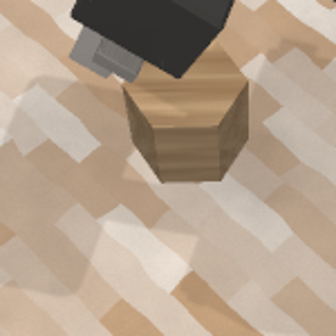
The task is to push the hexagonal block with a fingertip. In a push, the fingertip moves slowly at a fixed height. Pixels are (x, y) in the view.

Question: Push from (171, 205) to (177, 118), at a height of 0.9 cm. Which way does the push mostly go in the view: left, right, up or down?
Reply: up

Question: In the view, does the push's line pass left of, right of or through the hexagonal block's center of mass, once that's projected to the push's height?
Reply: Left of it

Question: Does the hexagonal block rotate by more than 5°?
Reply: Yes
